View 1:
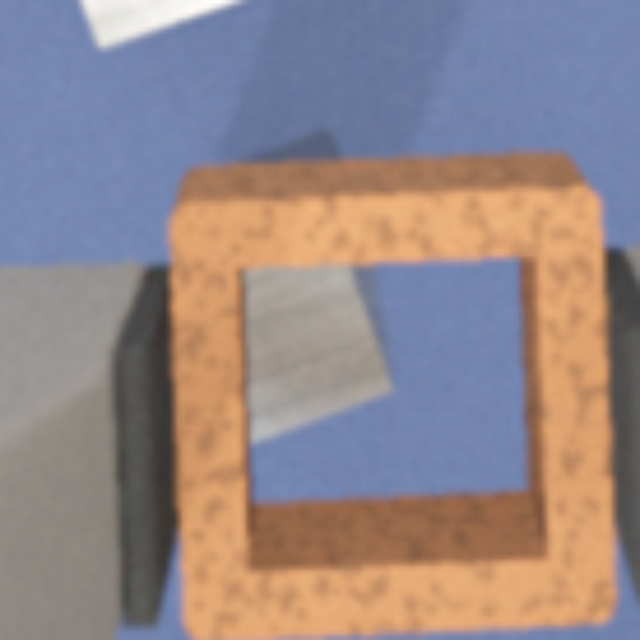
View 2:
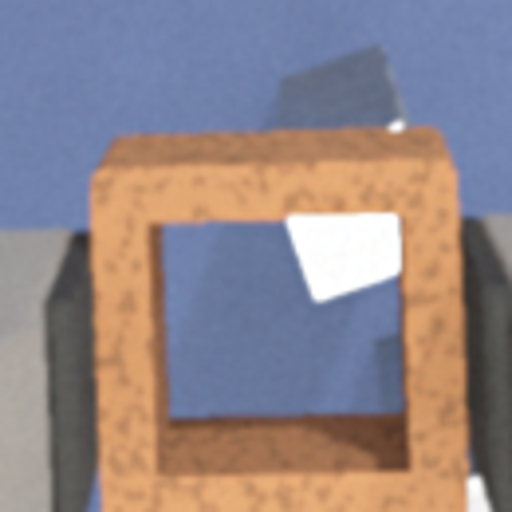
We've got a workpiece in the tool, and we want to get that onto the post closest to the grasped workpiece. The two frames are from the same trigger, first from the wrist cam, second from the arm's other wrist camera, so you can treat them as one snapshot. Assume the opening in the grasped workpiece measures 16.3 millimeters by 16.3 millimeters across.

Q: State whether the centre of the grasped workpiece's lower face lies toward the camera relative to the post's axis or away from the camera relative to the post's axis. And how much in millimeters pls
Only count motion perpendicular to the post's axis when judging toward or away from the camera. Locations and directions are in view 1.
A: toward, 2.4 mm
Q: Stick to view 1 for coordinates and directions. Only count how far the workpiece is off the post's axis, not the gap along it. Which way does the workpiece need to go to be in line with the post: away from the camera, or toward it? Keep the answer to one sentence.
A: It needs to go away from the camera.
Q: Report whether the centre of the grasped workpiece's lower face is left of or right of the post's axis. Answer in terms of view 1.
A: right
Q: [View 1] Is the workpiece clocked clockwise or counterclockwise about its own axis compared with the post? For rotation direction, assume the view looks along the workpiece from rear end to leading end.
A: clockwise
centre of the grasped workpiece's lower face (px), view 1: [385, 357]
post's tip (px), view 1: [290, 342]
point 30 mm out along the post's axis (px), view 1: [287, 512]
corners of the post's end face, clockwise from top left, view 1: [186, 293], [339, 237], [393, 390], [241, 447]
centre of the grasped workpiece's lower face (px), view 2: [281, 298]
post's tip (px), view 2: [358, 211]
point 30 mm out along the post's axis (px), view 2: [371, 339]
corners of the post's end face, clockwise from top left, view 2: [270, 168], [400, 123], [447, 253], [317, 298]
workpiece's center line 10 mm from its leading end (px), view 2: [278, 345]
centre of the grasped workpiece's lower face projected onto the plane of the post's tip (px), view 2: [285, 246]
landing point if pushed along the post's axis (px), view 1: [376, 298]
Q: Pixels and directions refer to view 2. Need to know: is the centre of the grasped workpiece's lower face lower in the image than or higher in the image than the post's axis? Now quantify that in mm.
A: lower, 2.8 mm
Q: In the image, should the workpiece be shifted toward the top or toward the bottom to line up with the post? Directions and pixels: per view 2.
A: Toward the top
